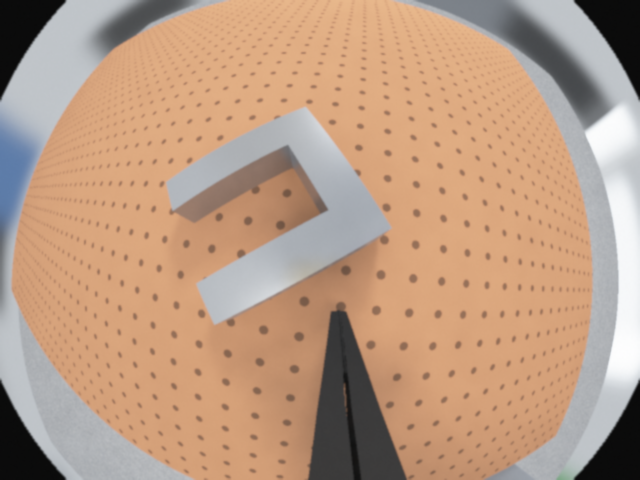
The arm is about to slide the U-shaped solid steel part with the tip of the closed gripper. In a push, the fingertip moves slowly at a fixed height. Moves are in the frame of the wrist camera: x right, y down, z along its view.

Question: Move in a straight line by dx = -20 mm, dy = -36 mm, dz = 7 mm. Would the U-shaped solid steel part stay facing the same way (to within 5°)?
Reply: Yes

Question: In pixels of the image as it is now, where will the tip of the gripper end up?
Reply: (301, 248)

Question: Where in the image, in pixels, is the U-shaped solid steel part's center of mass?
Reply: (276, 201)

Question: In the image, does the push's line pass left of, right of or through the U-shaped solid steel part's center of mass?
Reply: Through it
